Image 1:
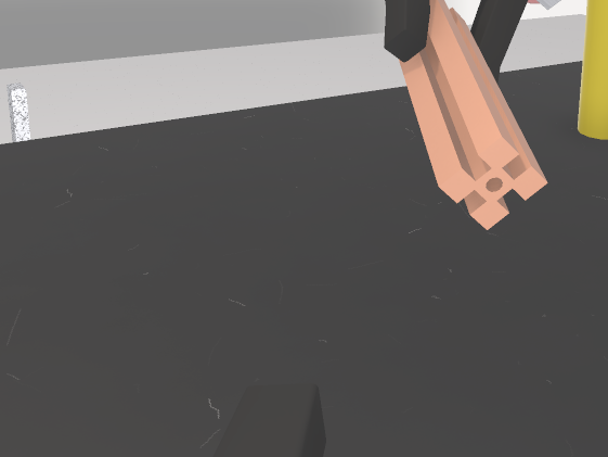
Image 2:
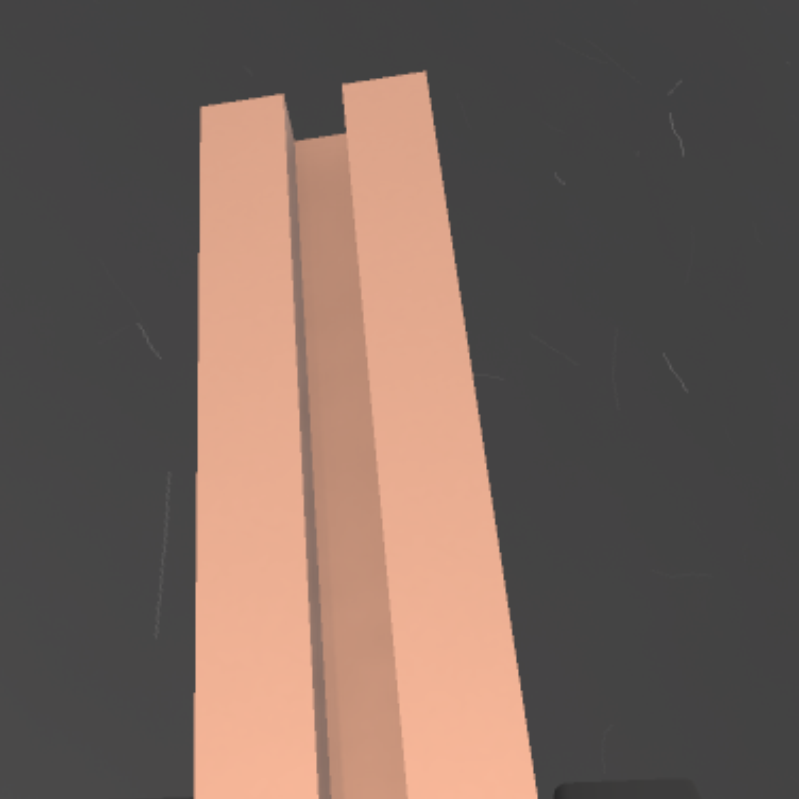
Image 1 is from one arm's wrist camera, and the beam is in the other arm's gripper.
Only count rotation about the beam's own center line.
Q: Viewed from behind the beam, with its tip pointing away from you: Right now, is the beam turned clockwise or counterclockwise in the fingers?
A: Counterclockwise
